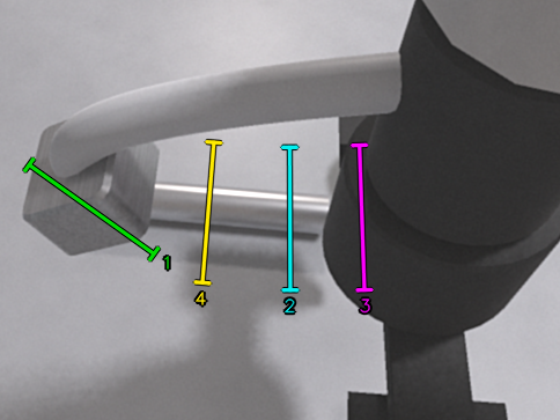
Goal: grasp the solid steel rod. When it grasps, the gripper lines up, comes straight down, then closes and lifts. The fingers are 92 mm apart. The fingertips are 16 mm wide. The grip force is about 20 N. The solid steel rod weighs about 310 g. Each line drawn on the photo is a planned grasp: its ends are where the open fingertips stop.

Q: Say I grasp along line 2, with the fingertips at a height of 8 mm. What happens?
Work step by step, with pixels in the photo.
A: Open fingertips: (290, 290) and (289, 147)
Way in: clear.
The fingers overlap it by 13 mm from their tips.
Width at the pads: 20 mm
Once gripped, the pads press on it head-on.
Weight: about 310 g
Center of mass: (210, 204), 42 mm horizontally from the middle of where it's gripped
The pads can hold that.
Answer: It's held firmly, and lifts cleanly.
